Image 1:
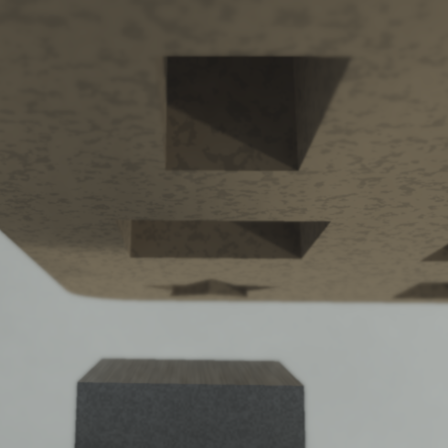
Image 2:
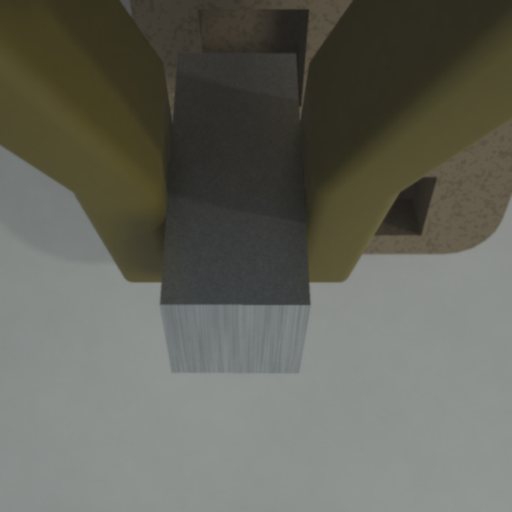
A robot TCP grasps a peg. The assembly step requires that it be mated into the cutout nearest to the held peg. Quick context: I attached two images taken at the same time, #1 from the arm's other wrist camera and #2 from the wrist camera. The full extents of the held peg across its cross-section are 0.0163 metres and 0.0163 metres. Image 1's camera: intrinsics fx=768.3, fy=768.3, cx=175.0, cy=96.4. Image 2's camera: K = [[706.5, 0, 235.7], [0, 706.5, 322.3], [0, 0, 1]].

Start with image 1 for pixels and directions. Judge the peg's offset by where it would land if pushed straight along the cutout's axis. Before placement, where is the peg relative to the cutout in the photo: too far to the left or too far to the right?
It's too far to the left.
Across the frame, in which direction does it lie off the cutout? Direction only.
left
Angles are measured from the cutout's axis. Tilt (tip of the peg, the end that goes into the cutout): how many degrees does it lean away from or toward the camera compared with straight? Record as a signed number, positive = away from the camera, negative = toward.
-9°
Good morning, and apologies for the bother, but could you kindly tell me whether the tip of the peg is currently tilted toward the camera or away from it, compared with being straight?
Toward
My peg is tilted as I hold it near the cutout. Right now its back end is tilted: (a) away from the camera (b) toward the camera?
a
